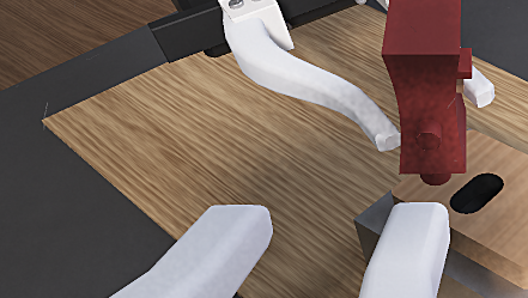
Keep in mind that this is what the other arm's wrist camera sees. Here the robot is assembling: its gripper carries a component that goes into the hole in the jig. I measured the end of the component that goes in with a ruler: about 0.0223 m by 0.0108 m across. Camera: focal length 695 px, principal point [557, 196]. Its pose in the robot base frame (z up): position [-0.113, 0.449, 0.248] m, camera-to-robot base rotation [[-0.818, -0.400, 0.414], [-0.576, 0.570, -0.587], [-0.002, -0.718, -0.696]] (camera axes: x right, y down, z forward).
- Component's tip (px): [436, 164]
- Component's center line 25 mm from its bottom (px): [431, 108]
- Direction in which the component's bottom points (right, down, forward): [-0.06, 0.69, 0.72]
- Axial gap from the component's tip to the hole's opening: 28.7 mm
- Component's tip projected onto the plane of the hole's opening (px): [445, 221]
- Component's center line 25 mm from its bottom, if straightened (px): [427, 106]
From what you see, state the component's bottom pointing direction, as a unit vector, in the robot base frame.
[0.07, 0.00, -1.00]
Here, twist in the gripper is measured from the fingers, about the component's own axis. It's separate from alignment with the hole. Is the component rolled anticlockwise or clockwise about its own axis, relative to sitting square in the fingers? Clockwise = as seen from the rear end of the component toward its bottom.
Clockwise
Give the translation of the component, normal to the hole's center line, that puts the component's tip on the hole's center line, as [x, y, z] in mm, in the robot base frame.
[0.3, -18.7, 0.0]
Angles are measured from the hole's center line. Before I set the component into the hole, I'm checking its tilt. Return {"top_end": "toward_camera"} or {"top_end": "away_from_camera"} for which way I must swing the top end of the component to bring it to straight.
{"top_end": "away_from_camera"}
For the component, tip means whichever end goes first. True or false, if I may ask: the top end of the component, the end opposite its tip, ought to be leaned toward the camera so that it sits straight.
False
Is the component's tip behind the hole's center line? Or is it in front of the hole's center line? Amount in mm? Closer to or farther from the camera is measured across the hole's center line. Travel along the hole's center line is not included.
13.1 mm in front
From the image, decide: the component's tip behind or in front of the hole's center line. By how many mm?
13.1 mm in front
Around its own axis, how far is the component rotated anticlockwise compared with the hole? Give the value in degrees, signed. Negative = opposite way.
40.2
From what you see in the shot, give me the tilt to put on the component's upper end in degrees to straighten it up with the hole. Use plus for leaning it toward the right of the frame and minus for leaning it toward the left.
-2.9°
